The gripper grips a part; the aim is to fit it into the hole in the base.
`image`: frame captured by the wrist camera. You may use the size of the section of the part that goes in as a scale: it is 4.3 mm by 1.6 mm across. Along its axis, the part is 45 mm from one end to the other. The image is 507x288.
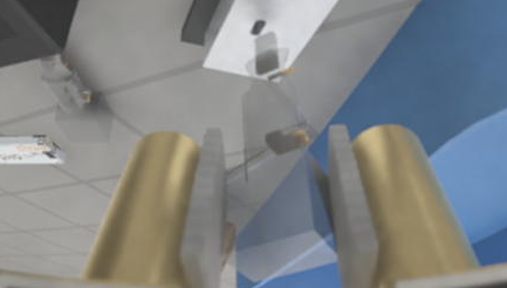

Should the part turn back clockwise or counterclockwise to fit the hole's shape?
counterclockwise
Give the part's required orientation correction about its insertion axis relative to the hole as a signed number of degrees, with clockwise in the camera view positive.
-43°
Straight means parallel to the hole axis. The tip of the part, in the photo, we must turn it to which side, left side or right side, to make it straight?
right
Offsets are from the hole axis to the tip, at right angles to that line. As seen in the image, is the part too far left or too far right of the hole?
Too far right
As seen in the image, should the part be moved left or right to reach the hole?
Left
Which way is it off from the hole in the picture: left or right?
Right
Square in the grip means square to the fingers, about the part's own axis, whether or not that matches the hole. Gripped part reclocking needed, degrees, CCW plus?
-25°
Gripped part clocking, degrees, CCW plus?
+25°
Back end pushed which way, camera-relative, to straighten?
Away from the camera.
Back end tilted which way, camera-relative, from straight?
Toward the camera.
